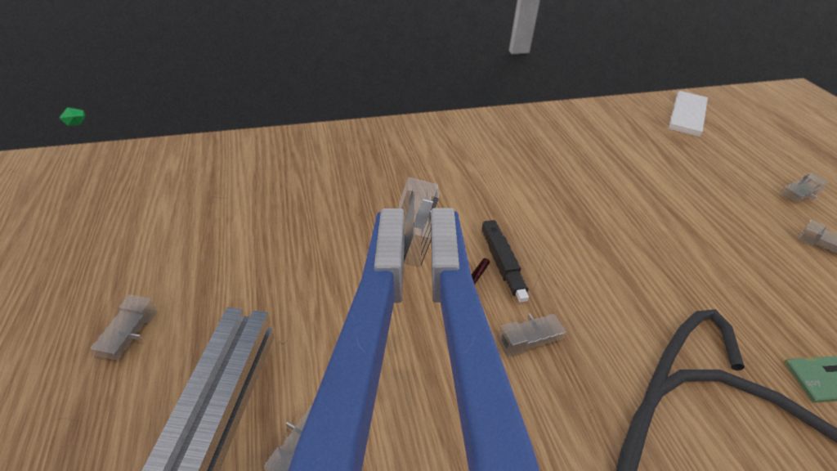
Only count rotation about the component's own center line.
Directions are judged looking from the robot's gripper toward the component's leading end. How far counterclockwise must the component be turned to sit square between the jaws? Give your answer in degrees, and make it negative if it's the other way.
17
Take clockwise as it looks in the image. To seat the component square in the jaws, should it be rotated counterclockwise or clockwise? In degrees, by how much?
17° counterclockwise
